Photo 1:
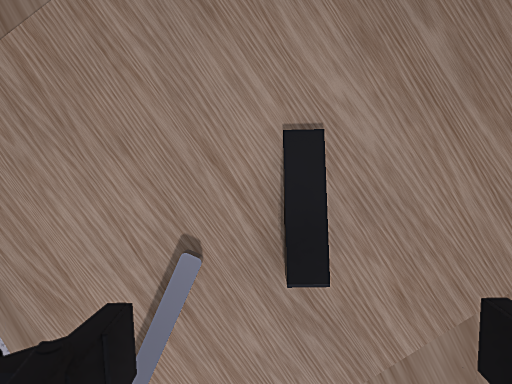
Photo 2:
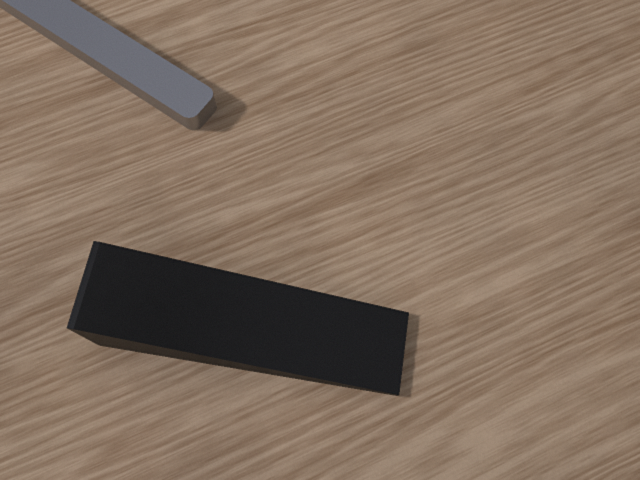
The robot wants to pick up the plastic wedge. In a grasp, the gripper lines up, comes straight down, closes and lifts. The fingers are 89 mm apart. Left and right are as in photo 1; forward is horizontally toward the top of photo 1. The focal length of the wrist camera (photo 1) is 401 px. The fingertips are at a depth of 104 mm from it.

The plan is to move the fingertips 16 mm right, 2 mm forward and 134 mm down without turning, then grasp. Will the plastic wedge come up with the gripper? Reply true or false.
false

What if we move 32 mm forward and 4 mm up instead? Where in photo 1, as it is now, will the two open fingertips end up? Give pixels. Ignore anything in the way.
(125, 223) and (496, 216)

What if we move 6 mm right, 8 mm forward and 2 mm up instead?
(156, 313) and (511, 308)

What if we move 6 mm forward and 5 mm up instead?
(127, 326) and (490, 321)

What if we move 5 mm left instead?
(115, 338) and (458, 334)

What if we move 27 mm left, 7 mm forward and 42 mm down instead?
(97, 262) and (342, 258)
